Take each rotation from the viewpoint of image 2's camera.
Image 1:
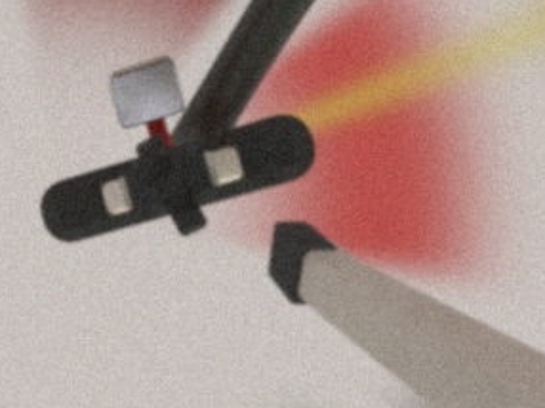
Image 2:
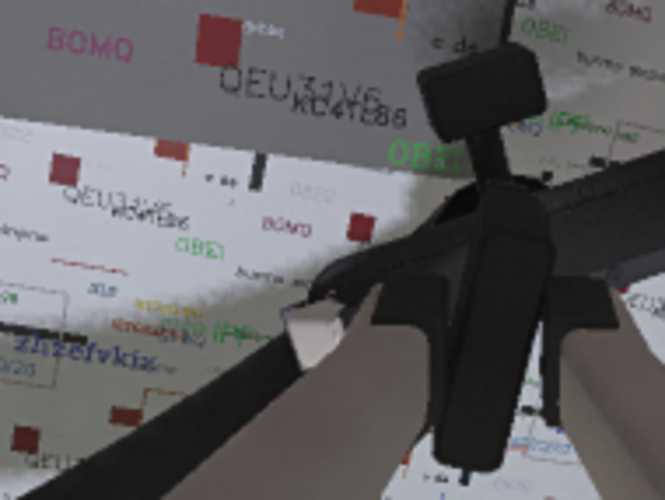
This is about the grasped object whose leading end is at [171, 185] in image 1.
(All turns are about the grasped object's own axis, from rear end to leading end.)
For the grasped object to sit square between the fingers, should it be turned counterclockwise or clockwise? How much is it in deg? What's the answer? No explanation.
12° counterclockwise
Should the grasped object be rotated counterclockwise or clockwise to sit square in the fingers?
Counterclockwise
